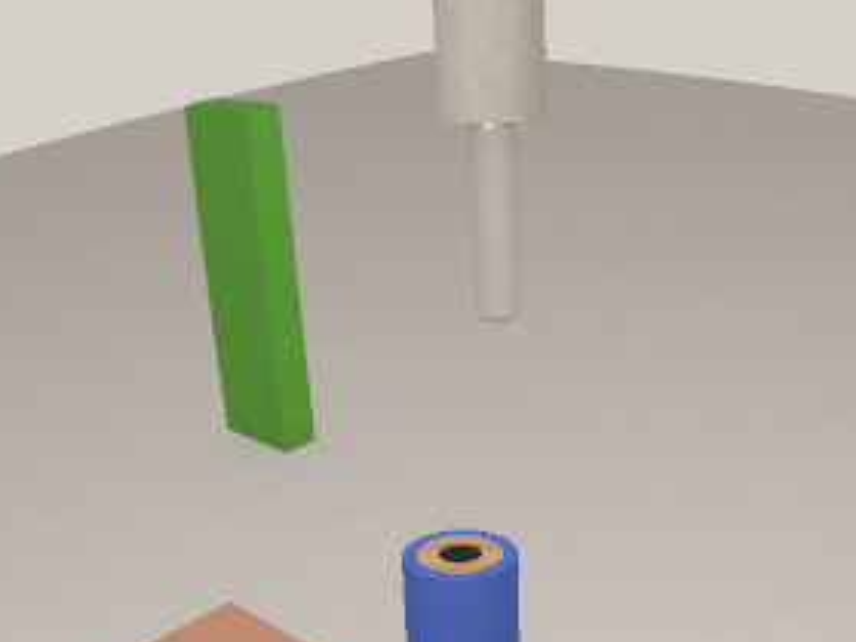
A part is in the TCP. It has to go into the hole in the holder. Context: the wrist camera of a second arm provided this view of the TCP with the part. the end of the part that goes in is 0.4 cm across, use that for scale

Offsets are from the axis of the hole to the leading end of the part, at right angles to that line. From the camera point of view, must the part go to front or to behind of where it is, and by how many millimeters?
To behind, 4 mm
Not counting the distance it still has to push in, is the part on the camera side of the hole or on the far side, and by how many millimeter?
On the camera side, 4 mm.
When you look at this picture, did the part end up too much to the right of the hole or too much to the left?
right
